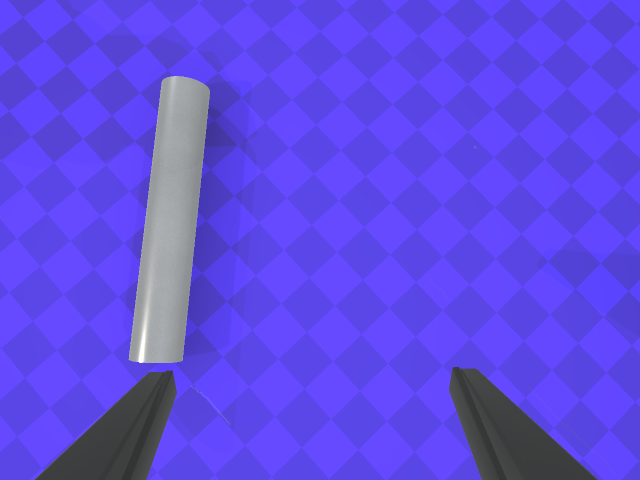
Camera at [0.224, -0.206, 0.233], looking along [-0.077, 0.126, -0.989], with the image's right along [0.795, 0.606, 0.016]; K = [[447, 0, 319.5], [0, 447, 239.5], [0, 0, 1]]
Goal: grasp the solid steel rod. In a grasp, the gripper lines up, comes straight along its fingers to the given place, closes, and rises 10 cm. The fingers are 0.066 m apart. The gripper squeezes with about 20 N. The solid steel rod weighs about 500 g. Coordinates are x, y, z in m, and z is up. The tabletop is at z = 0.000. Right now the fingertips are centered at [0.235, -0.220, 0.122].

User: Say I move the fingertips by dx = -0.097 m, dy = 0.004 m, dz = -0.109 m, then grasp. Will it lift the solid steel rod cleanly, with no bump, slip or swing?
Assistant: Yes

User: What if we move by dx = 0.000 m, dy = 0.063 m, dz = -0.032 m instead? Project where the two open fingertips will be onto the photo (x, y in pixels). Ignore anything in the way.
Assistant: [329, 206] and [529, 205]

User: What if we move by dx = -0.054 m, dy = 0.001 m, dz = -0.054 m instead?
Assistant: [107, 263] and [287, 262]

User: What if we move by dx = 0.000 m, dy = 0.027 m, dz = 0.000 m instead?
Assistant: [246, 290] and [512, 288]

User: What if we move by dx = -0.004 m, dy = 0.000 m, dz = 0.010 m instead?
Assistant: [146, 375] and [446, 372]

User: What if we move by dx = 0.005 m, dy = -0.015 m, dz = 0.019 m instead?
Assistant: [115, 477] and [457, 472]

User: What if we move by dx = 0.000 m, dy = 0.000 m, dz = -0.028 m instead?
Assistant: [203, 365] and [421, 363]
